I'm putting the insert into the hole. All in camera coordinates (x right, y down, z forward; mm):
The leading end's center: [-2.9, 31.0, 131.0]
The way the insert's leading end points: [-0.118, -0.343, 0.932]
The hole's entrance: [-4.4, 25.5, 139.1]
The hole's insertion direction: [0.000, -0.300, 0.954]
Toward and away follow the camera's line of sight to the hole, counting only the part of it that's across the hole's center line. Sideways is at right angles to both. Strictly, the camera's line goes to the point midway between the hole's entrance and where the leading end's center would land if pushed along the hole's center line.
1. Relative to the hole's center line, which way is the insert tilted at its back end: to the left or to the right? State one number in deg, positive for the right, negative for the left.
7
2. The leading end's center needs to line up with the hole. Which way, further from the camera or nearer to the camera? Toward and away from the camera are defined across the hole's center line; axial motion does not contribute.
nearer
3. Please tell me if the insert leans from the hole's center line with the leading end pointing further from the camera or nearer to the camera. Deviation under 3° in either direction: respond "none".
none
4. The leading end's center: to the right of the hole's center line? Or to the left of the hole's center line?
right
